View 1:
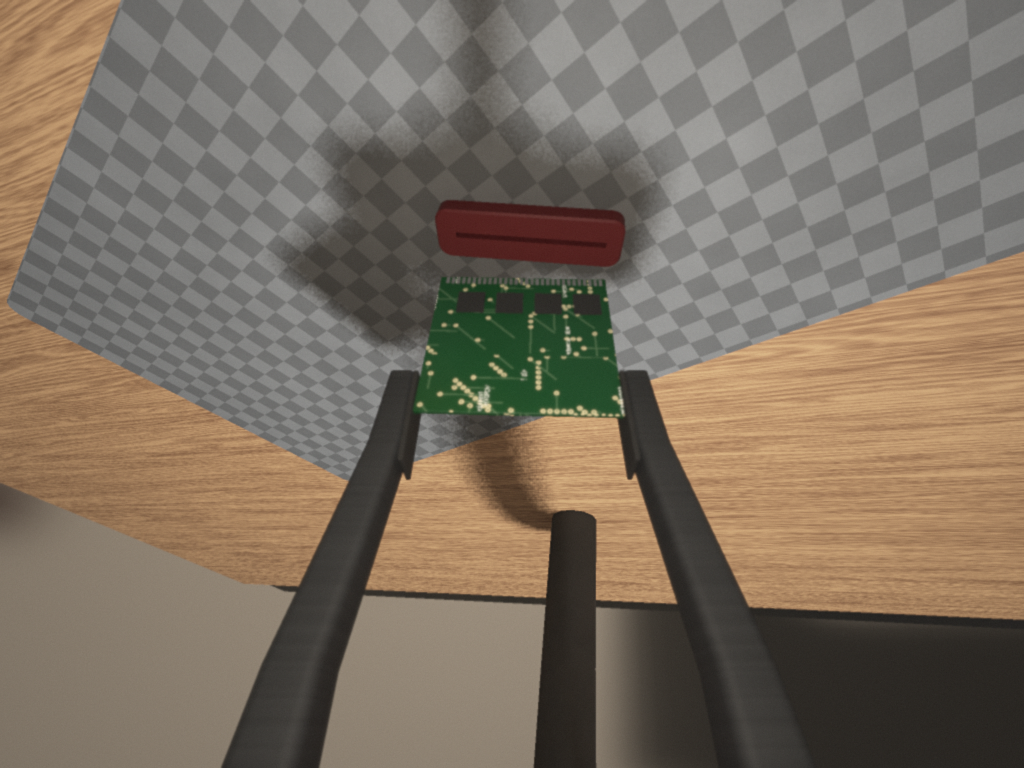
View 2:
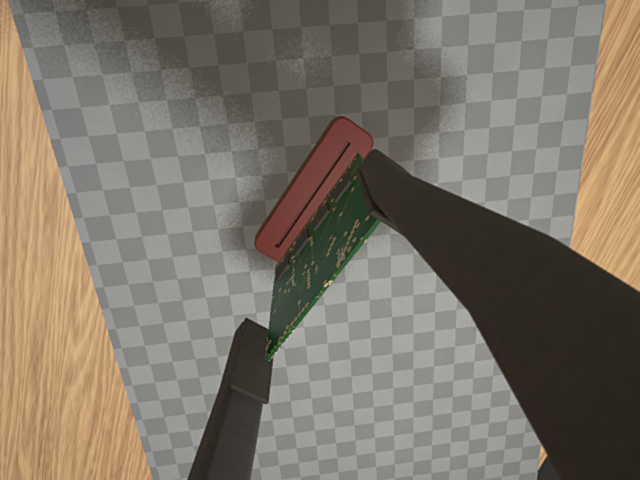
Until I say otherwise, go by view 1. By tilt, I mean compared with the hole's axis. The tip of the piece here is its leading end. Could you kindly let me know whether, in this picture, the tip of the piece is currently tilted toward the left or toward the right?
The tip is tilted toward the left.
